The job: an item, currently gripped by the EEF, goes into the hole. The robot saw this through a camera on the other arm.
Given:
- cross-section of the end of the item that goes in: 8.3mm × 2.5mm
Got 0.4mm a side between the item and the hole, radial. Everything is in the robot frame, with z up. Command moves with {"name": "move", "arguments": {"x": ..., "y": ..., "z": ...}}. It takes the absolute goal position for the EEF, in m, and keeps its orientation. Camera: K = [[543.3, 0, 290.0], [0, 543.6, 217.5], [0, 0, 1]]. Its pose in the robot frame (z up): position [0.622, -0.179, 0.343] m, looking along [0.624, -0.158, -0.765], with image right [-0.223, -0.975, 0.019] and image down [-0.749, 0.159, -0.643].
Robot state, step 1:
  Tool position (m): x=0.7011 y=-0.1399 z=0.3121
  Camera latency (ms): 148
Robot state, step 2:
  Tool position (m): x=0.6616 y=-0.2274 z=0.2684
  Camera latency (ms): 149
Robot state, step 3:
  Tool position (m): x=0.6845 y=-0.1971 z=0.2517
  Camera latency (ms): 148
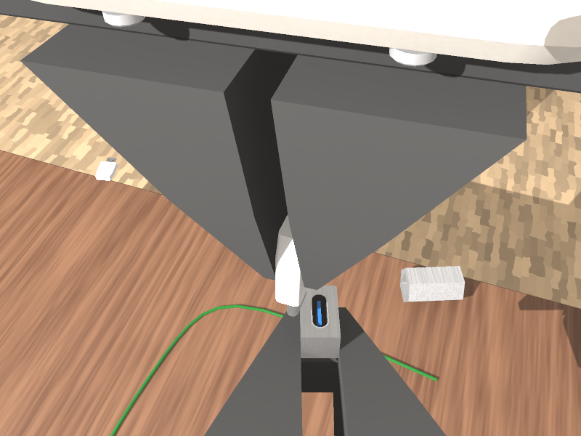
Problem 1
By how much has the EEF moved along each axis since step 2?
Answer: x=0.0229 y=0.0303 z=-0.0167
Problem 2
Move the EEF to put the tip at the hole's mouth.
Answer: {"name": "move", "arguments": {"x": 0.6835, "y": -0.2021, "z": 0.2484}}
